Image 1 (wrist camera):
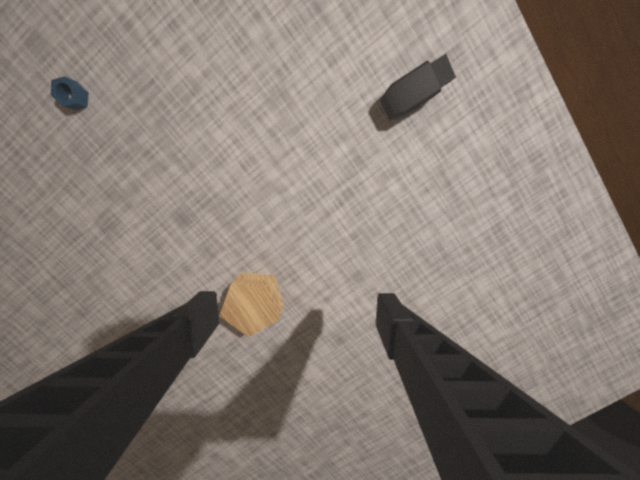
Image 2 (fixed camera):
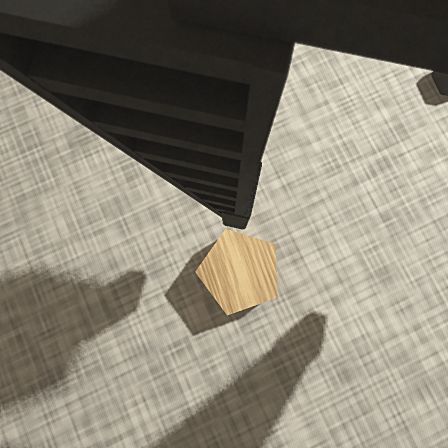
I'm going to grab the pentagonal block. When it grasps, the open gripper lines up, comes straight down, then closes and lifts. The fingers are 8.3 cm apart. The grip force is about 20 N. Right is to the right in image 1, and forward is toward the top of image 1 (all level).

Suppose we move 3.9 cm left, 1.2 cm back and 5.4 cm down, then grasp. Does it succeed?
Yes

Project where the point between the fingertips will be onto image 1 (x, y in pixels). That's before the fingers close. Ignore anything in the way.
(251, 286)

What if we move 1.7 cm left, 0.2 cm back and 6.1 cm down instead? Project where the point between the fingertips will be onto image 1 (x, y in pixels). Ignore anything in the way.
(282, 272)

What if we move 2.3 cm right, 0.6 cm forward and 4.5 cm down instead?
(335, 269)

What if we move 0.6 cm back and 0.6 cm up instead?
(296, 326)

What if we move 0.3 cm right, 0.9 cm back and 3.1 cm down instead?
(306, 298)

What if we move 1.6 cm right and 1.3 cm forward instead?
(328, 285)

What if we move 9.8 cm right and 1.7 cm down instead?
(465, 294)

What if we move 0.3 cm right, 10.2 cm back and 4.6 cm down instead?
(308, 396)

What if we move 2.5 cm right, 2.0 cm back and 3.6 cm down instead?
(339, 309)
